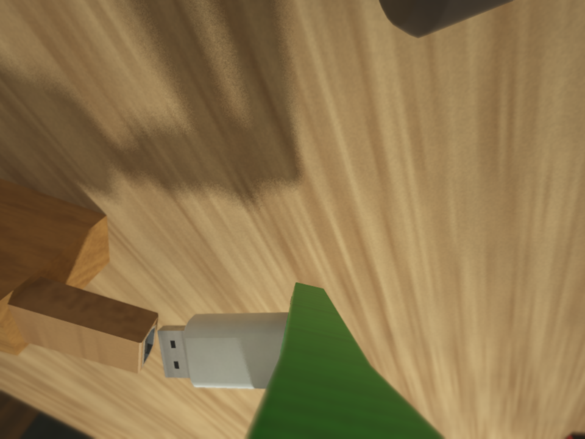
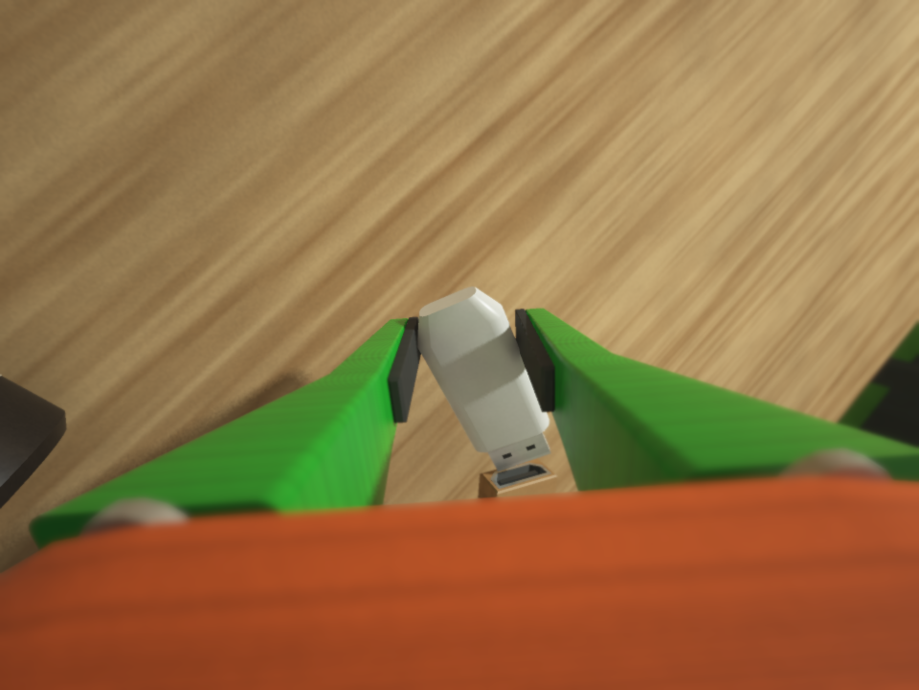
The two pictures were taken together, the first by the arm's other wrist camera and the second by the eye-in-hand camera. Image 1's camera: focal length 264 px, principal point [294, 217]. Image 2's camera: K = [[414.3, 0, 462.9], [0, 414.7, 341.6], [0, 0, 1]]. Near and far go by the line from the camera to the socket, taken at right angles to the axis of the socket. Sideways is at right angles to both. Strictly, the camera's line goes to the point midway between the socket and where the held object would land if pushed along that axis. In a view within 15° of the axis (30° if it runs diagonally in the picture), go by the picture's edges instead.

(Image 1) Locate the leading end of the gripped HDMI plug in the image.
[165, 349]

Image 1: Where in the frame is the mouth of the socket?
[149, 344]

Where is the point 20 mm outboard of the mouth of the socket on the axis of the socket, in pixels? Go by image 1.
[218, 364]

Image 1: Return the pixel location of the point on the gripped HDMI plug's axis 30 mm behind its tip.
[268, 349]

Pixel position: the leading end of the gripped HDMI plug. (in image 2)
[523, 456]

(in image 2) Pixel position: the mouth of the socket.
[519, 473]

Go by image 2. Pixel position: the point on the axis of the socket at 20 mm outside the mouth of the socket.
[527, 402]

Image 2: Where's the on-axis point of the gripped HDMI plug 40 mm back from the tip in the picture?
[460, 328]

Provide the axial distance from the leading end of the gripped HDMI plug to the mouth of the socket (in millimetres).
4.5 mm

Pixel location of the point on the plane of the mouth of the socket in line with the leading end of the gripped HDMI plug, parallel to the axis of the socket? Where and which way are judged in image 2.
[521, 472]

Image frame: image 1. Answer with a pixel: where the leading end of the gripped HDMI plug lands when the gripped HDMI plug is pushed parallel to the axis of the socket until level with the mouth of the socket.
[149, 344]

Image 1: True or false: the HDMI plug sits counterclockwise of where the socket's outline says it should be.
False.

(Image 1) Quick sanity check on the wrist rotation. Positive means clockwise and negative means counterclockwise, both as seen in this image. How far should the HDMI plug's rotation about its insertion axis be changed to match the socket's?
-26.0°

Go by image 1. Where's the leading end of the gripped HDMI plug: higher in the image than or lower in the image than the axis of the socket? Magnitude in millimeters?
0.0 mm

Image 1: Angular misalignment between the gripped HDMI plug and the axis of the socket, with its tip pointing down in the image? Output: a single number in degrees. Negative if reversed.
+12.5

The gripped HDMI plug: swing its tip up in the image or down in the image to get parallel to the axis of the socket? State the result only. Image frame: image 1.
up

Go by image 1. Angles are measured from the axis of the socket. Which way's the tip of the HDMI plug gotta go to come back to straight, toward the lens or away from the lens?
Toward

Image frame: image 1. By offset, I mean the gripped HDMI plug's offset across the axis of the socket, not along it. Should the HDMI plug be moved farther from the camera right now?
No

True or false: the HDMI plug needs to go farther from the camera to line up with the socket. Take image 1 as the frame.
False

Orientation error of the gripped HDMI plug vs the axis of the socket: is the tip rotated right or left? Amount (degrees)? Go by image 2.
right, 23.3°

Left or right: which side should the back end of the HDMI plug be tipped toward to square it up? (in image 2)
Right

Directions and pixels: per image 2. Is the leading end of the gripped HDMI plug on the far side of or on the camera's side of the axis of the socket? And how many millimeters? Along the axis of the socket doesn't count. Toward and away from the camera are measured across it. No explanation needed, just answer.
far side, 0.9 mm

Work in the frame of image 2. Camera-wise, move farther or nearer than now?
Nearer
